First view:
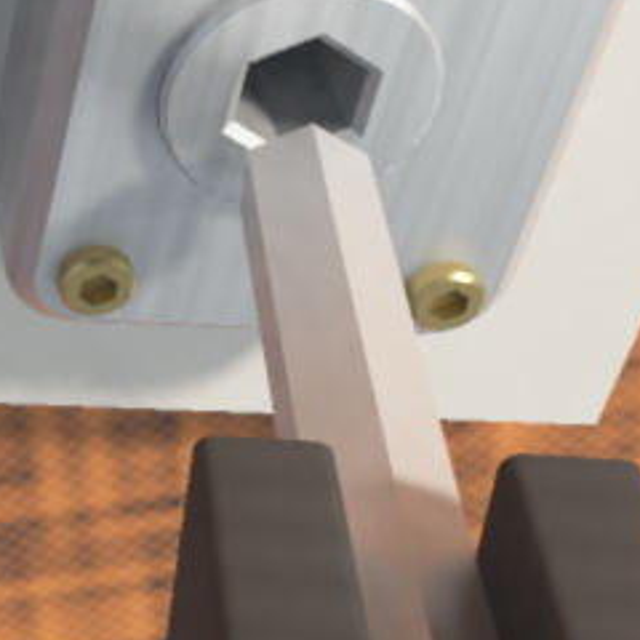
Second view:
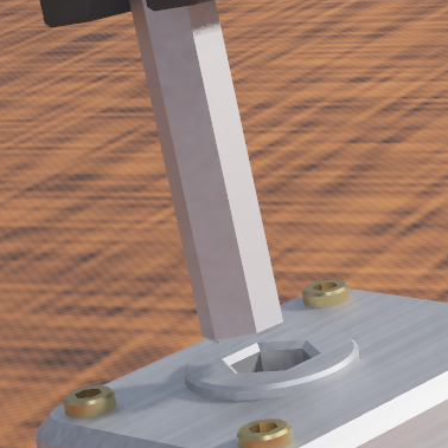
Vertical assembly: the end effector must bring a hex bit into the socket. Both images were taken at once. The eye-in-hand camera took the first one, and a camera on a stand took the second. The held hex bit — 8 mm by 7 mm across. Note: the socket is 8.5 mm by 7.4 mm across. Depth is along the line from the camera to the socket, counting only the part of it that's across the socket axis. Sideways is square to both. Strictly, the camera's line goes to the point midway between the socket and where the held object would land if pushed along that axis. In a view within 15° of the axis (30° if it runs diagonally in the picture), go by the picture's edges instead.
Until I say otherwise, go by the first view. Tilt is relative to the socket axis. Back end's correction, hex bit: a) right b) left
a
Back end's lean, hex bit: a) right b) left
b
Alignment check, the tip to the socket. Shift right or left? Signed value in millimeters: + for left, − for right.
-2
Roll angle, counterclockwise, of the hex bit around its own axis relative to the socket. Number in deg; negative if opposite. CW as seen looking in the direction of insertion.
6
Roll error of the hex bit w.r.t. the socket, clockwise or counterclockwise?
Counterclockwise
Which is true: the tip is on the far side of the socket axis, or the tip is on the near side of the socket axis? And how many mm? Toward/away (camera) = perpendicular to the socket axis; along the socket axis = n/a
3 mm to the far side
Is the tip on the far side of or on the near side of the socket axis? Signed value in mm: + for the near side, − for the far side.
-3
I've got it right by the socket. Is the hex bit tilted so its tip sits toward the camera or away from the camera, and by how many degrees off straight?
Tip away from the camera, 7°
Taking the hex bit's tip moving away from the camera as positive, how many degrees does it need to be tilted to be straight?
-7°
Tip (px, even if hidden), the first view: (301, 176)
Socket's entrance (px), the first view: (302, 102)
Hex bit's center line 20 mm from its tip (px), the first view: (349, 398)
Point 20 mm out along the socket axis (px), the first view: (400, 329)
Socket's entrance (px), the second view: (271, 356)
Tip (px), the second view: (243, 334)
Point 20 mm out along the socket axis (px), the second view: (242, 159)
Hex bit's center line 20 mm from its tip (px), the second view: (200, 131)
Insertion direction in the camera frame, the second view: [0.11, 0.96, 0.27]
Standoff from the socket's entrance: 3 mm
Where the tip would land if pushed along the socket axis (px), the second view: (248, 366)
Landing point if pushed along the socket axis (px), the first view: (288, 142)
